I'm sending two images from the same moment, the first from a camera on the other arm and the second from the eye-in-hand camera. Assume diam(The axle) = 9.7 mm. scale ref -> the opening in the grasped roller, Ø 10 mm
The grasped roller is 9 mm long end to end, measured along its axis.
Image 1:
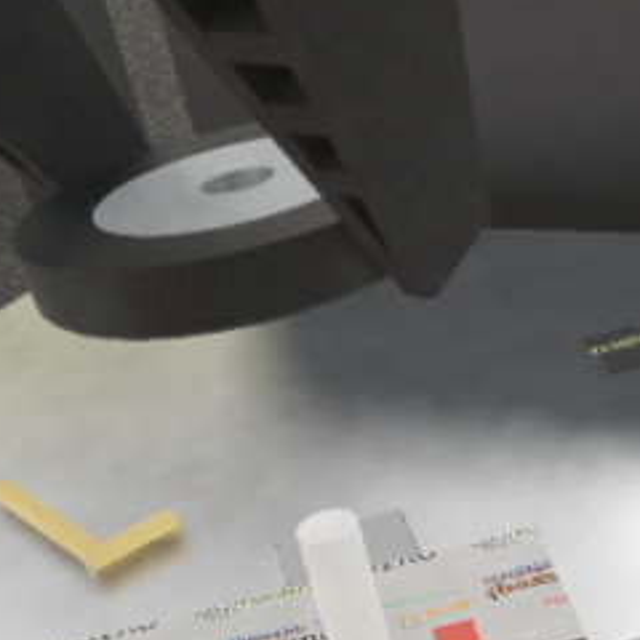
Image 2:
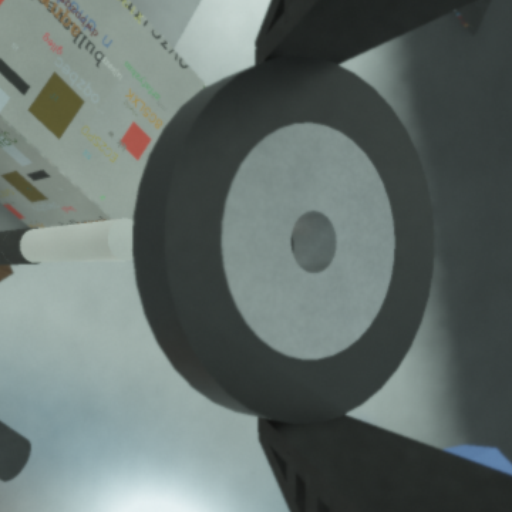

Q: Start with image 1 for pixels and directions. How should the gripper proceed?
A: Shift the grasped roller 1.2 mm left and 2.7 mm farther from the camera. Then guide it straight on.
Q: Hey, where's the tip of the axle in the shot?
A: [327, 526]
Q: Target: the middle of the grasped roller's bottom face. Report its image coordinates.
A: [257, 247]
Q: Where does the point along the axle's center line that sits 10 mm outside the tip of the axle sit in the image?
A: [311, 471]
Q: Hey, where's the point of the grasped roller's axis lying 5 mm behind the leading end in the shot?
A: [246, 210]
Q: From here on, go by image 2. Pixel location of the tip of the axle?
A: [125, 239]
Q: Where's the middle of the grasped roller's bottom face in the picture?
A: [272, 246]
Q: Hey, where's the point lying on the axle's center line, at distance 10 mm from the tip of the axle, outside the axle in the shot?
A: [151, 237]
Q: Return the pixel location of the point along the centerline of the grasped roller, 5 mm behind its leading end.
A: [294, 243]
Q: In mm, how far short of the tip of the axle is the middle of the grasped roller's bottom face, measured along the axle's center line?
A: 45.7 mm
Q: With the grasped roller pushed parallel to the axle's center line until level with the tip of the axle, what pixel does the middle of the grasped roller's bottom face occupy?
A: [123, 252]
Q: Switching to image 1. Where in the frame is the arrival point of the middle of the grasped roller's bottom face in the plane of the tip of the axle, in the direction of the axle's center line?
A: [337, 533]
